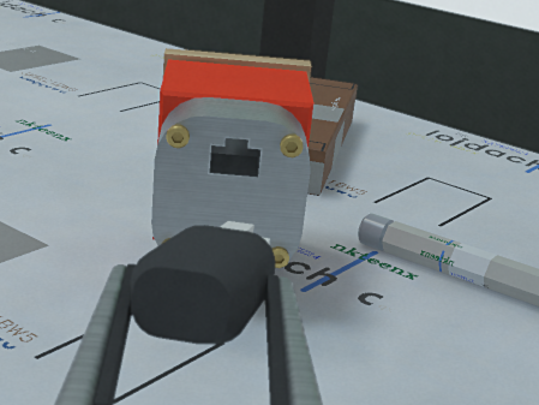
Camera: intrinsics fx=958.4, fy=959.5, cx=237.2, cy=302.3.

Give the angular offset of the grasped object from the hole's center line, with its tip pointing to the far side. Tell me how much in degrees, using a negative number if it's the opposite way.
15.1
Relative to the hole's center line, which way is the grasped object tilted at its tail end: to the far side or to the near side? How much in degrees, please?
Near side, 15.1°
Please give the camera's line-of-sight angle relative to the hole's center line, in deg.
19.8°
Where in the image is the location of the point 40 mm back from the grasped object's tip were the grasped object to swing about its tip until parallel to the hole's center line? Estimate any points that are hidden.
(237, 362)
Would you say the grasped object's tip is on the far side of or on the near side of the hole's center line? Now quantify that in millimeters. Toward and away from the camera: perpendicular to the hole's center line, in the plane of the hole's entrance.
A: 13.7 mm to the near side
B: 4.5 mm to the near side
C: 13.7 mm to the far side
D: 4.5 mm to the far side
B
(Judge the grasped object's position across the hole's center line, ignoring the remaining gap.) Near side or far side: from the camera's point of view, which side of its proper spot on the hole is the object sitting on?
Near side
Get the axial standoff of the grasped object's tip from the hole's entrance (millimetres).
62.1 mm
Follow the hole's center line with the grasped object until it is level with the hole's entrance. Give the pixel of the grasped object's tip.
(238, 144)
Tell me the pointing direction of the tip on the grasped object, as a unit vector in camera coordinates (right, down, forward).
[0.18, -0.22, 0.96]
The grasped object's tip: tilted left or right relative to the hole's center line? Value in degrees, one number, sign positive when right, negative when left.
10.4
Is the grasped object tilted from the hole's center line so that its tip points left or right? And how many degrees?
Right, 10.4°
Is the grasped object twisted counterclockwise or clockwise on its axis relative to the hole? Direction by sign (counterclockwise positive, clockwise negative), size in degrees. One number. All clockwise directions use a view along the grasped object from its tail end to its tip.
0.0
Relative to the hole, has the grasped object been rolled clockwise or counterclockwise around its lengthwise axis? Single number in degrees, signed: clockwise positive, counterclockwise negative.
0.0
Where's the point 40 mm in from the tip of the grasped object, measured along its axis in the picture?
(190, 296)
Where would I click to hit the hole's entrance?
(234, 161)
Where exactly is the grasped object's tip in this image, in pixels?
(238, 251)
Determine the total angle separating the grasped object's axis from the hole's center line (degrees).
18.2°
